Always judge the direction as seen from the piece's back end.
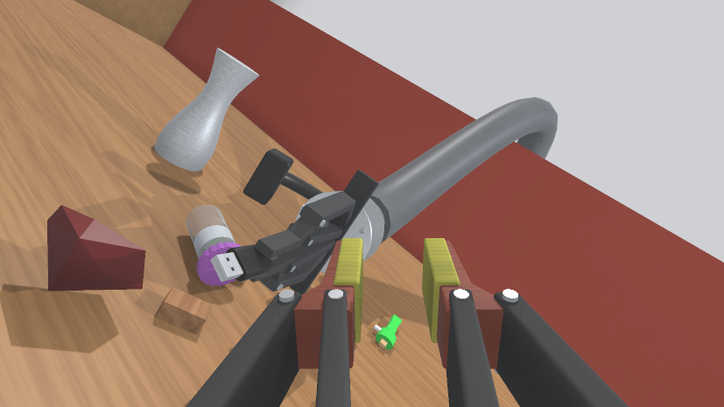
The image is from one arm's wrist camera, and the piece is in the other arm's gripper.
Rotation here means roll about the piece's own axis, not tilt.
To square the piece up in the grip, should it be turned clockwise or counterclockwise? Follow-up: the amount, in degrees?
Clockwise, 21°
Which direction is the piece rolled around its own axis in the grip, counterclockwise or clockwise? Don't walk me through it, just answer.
Counterclockwise
